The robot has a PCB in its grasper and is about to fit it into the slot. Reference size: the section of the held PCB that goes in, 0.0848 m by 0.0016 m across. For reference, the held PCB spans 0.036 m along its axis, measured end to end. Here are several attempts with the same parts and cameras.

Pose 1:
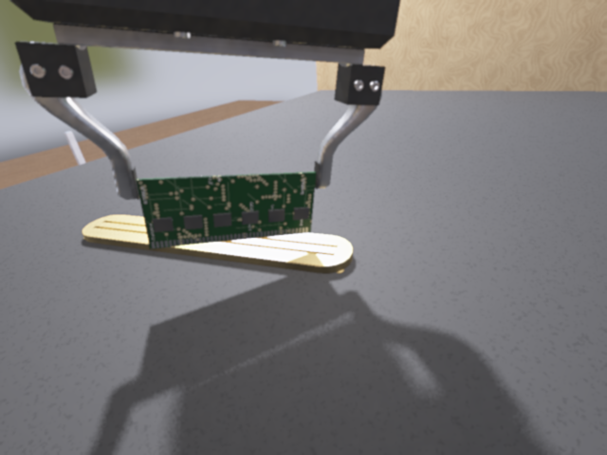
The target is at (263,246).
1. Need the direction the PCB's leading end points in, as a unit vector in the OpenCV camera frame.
[-0.07, 0.88, 0.48]
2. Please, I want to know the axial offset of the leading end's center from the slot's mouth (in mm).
14

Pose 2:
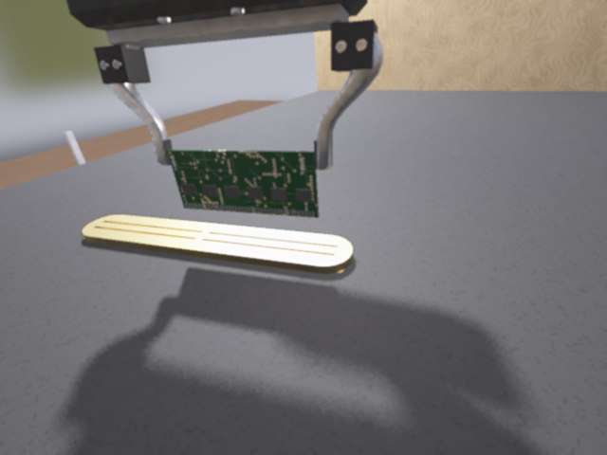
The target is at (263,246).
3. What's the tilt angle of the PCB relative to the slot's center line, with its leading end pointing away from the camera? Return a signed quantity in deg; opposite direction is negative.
0
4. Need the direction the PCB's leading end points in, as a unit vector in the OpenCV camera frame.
[0.08, 0.86, 0.50]
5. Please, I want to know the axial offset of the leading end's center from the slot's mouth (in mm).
21

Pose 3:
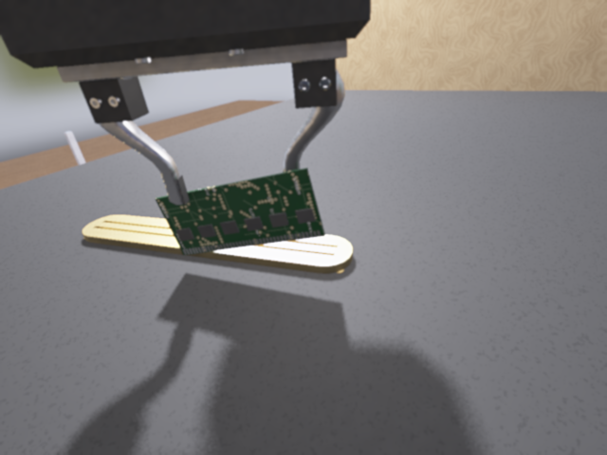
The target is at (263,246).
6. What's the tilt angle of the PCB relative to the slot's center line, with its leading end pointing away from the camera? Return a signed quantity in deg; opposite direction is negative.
-6
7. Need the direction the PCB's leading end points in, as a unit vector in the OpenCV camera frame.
[0.26, 0.86, 0.43]
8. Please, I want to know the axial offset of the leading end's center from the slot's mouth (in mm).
10

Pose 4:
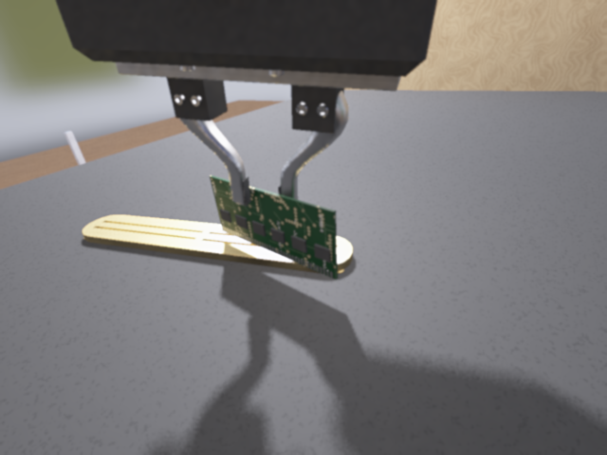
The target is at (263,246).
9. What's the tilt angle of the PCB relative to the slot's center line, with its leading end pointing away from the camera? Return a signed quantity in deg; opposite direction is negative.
0
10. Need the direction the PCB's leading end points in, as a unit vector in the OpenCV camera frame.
[0.08, 0.86, 0.50]
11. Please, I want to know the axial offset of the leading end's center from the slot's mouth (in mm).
6

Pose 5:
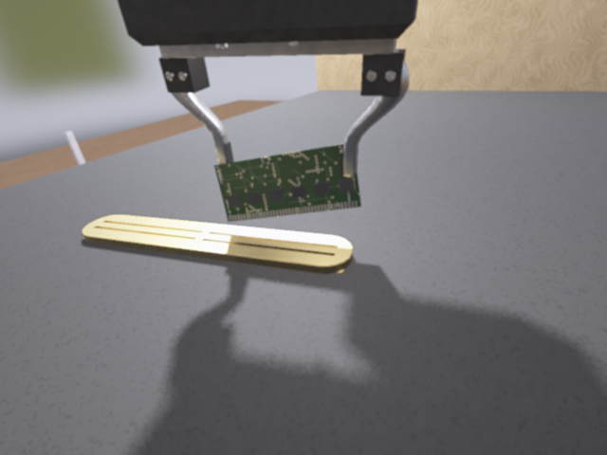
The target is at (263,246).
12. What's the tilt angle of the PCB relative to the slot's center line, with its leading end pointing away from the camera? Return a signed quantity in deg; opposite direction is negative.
-15
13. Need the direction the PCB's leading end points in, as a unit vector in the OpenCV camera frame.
[0.17, 0.95, 0.27]
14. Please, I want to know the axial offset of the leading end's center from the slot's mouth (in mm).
13

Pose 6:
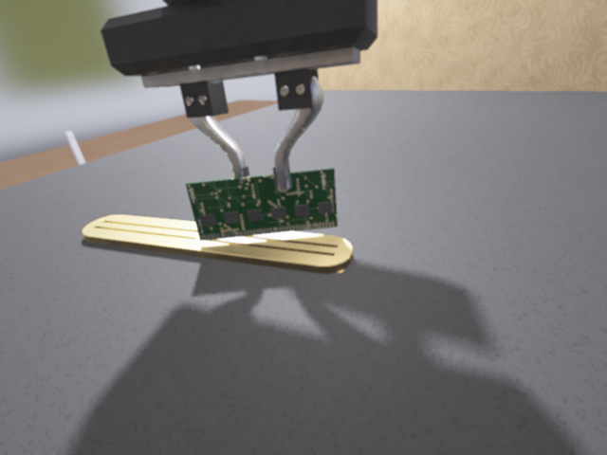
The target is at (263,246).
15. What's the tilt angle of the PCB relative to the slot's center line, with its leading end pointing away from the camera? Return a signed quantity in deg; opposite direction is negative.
-7
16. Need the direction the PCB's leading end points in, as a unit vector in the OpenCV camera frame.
[0.09, 0.91, 0.40]
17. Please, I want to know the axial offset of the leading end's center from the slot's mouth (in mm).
3

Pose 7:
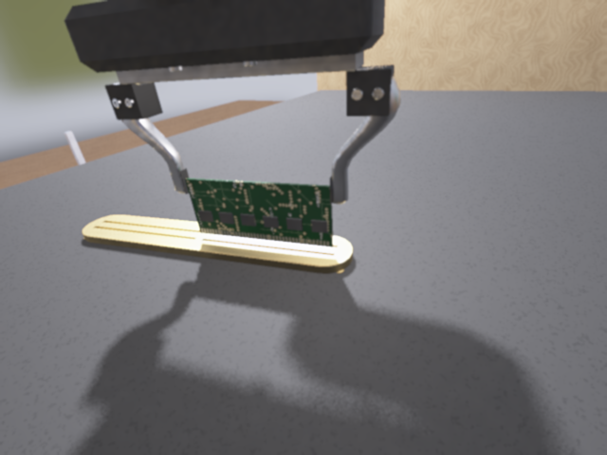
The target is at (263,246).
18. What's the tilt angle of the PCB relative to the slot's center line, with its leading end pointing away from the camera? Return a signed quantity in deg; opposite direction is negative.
0
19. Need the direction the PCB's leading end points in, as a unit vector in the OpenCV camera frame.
[0.08, 0.86, 0.50]
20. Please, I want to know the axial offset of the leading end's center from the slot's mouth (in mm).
5

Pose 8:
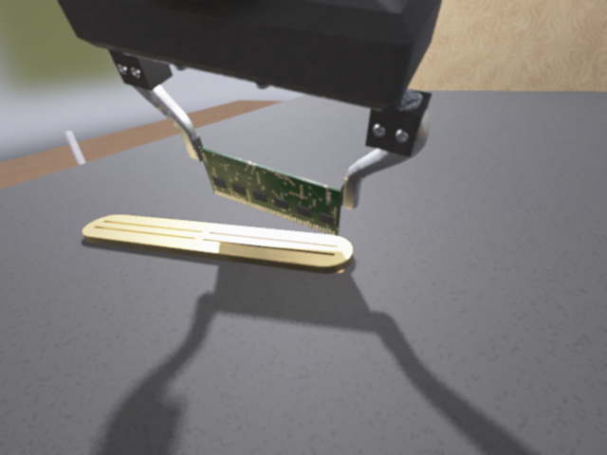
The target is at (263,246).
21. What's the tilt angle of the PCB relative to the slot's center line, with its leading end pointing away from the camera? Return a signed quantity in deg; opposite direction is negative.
+22
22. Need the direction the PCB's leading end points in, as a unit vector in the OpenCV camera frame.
[0.03, 0.62, 0.79]
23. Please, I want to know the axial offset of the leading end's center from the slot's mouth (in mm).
15
